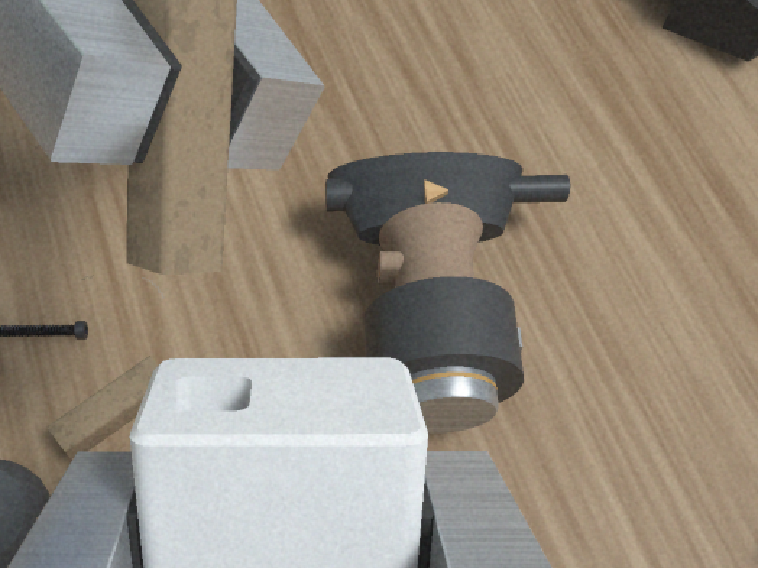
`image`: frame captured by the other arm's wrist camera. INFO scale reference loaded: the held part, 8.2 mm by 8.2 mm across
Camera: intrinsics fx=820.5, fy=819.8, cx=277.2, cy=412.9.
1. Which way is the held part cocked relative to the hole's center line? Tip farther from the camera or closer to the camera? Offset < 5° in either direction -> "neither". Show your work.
If it were straight, the held part would be seen about 73° from end-on
It's seen about 80° from end-on
Its back end leans 80 - 73 = 7° farther from the camera, so its tip points closer to the camera
Final answer: Closer
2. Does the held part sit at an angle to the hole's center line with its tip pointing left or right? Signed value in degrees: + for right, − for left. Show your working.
Tip at (174, 266)
20 mm back along its center line: (181, 72)
If it were straight, that would be at (160, 71)
The difference has a component of 20.8 px right
At about 9.93 px/mm, that's 20.8 / 9.93 = 2.1 mm
Its back end leans asin(2.1 / 20) = 6° that way, so its tip points left
Final answer: -6
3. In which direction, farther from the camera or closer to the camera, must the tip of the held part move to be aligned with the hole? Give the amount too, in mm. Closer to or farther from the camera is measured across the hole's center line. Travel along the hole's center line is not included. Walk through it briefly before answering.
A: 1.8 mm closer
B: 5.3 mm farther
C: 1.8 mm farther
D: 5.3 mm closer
Tip at (174, 266), hole at (211, 393)
Gap along the axis ≈ 15.0 mm
Pushed straight in, it lands at (182, 388)
Its miss has a component of 6.3 px farther from the camera
Scale that way ≈ 3.6 px/mm
Offset = 6.3 / 3.6 = 1.8 mm
Final answer: A
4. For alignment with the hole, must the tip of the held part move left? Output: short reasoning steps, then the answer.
Tip at (174, 266), hole at (211, 393)
Gap along the axis ≈ 15.0 mm
Pushed straight in, it lands at (182, 388)
Its miss has a component of 27.9 px left
Scale that way ≈ 8.49 px/mm
Offset = 27.9 / 8.49 = 3.3 mm
Final answer: No
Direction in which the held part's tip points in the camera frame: [-0.08, 0.94, 0.33]
